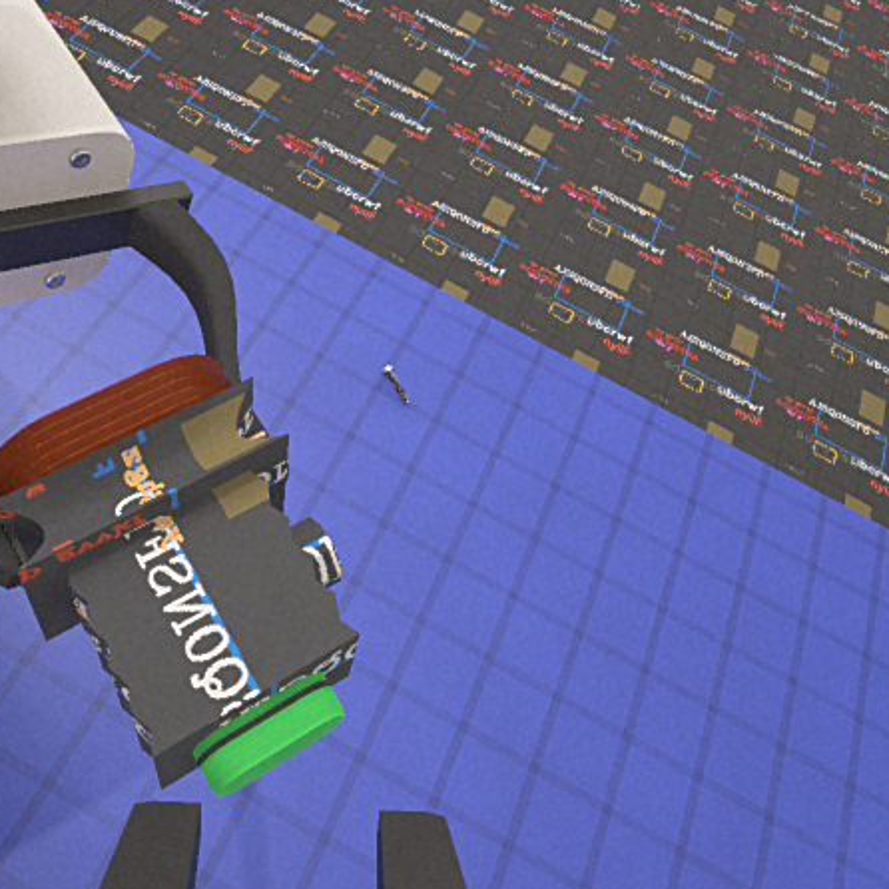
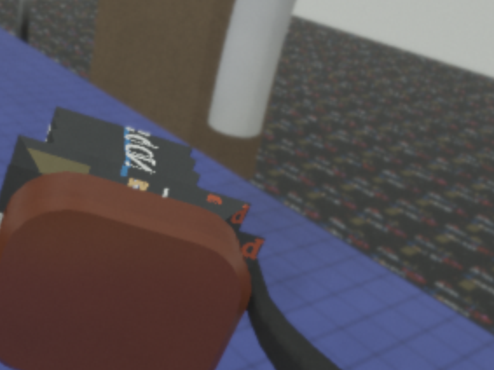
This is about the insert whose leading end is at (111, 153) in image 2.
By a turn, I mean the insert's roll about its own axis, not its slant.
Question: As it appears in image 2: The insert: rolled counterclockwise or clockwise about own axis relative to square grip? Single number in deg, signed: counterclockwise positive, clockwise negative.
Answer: -18

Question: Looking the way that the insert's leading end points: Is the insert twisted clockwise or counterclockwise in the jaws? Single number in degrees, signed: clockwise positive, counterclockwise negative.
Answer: 18

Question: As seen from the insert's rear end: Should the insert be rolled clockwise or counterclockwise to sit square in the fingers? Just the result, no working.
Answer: Counterclockwise

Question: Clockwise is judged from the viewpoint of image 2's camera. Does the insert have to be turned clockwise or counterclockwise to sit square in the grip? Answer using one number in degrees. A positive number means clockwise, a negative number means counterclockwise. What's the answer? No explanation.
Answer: -18
